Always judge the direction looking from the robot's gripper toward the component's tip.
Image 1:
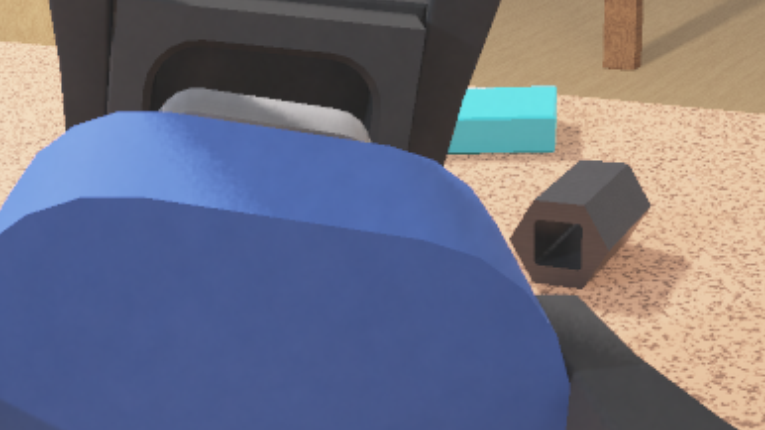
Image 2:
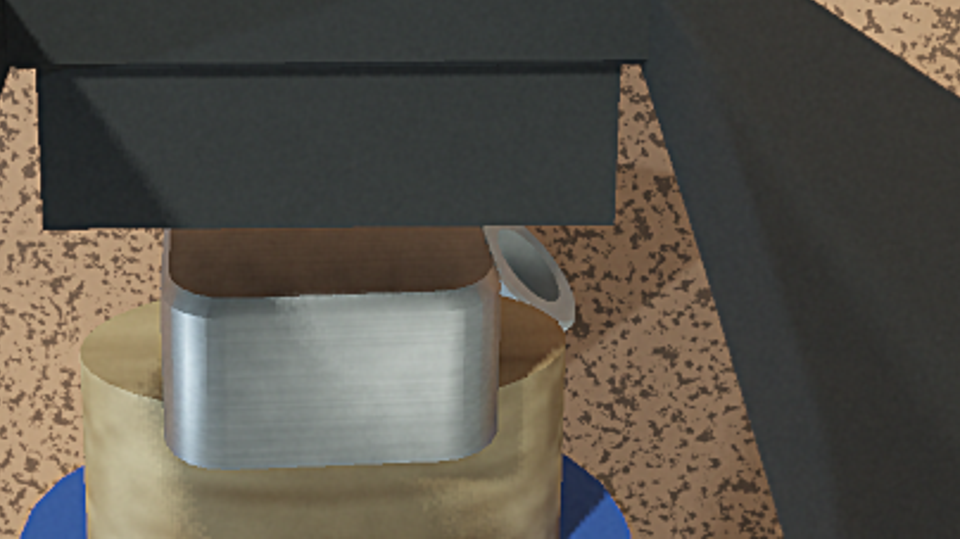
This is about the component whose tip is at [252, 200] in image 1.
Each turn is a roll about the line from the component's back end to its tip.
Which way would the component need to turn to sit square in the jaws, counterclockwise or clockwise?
Counterclockwise

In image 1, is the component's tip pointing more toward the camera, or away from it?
Away
